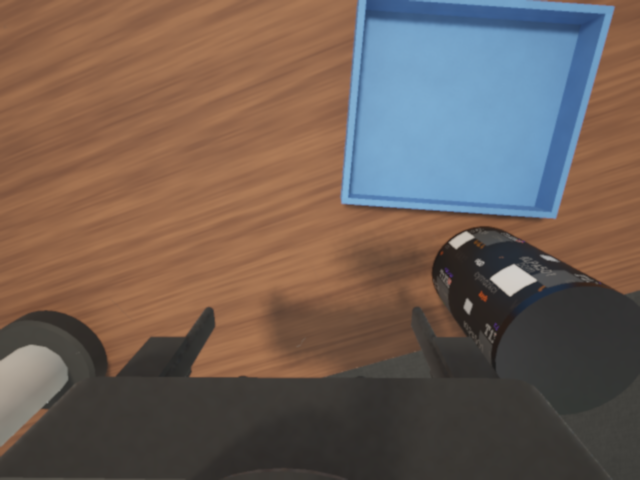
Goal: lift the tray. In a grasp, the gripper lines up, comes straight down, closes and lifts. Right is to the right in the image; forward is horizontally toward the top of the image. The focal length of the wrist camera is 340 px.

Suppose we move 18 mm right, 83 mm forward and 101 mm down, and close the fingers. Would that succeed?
Yes

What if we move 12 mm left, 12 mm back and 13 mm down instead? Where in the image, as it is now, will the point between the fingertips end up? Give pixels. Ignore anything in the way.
(291, 323)

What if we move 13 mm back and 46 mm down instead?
(315, 298)

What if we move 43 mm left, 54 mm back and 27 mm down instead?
(245, 372)

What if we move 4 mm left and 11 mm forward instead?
(304, 295)

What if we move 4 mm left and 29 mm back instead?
(306, 366)

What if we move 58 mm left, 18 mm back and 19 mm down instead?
(210, 326)

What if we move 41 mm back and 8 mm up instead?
(312, 398)

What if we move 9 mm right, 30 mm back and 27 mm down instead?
(330, 339)
